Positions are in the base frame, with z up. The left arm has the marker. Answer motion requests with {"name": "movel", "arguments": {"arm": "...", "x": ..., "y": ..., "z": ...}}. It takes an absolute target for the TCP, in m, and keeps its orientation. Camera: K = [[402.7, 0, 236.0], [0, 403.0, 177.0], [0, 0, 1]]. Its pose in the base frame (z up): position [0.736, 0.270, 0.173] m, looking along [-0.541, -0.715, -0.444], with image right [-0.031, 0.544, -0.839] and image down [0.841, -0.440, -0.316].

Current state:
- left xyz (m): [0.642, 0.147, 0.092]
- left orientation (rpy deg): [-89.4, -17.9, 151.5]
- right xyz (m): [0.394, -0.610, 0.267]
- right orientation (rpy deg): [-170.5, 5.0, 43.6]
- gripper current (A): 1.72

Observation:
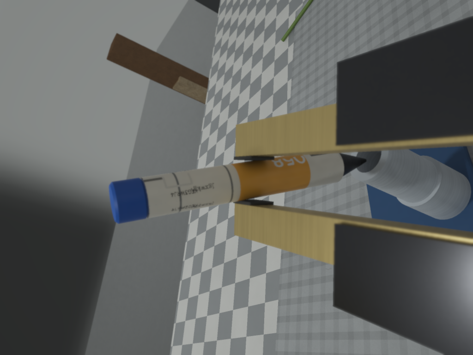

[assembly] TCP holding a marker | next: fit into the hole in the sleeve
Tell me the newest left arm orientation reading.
[-89.4, -17.9, 151.5]
